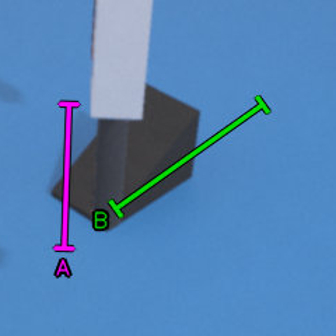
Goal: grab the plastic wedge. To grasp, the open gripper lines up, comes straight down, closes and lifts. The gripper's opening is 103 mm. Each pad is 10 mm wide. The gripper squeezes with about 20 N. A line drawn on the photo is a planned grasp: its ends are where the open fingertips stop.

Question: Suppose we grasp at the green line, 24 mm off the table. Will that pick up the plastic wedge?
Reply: No
